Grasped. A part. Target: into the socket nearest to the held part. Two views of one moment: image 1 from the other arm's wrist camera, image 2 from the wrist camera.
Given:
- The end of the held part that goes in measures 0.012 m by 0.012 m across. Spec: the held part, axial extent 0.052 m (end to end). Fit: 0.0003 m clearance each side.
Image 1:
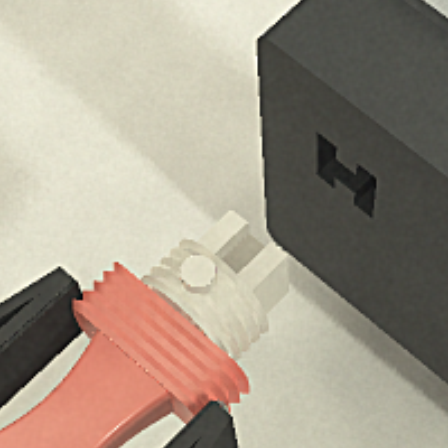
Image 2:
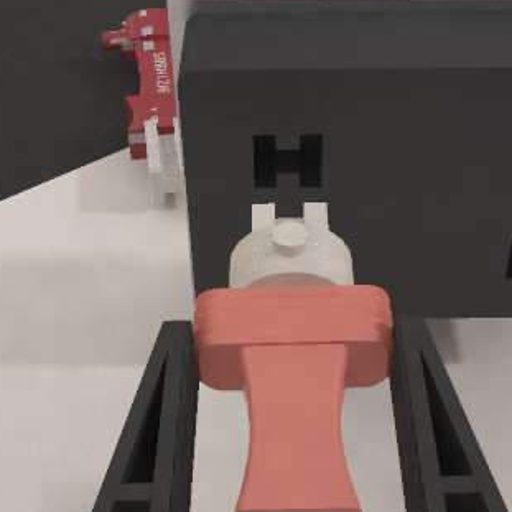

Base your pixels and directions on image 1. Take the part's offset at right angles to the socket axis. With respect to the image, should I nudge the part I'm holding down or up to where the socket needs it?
down

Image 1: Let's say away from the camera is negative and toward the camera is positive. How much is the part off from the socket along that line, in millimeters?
+2.0 mm

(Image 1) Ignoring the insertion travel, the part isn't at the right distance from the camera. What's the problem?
It's too close to the camera.

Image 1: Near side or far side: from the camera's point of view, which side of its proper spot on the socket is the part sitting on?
Near side
